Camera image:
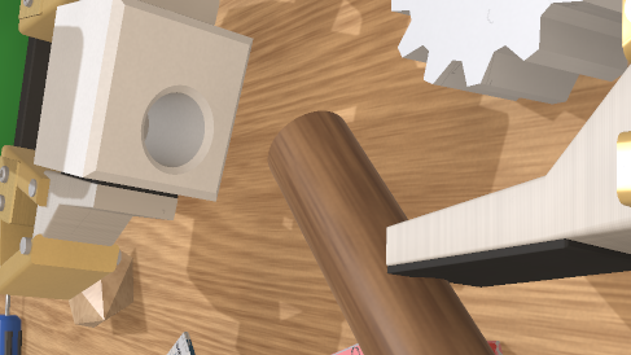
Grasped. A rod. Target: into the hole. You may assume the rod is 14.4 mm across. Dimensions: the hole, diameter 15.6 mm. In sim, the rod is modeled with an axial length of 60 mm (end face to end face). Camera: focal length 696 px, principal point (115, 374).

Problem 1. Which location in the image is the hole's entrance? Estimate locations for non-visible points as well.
(178, 130)
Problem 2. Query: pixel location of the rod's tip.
(303, 140)
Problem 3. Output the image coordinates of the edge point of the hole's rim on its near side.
(147, 127)
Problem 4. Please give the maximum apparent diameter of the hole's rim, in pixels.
76
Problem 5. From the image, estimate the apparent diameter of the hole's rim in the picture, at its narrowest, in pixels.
61
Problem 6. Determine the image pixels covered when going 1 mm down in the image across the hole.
4.9
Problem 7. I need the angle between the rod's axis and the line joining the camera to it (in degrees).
43
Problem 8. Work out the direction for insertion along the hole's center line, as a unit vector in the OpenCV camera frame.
[-0.44, -0.34, 0.83]
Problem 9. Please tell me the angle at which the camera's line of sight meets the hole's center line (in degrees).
31
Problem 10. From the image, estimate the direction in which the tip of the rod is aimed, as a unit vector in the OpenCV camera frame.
[-0.19, -0.79, 0.58]
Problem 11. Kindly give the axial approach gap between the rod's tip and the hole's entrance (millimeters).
36.3
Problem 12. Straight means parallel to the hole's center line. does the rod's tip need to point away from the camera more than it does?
no
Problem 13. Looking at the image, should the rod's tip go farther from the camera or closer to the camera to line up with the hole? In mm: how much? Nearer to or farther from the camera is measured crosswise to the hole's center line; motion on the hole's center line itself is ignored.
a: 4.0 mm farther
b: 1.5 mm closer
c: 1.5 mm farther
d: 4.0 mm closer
d
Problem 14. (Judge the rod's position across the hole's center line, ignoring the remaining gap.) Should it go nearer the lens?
Yes
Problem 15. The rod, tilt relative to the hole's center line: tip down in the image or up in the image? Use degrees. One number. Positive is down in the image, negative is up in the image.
-32
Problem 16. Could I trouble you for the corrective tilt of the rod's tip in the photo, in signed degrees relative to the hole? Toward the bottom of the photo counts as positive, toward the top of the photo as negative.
+32°
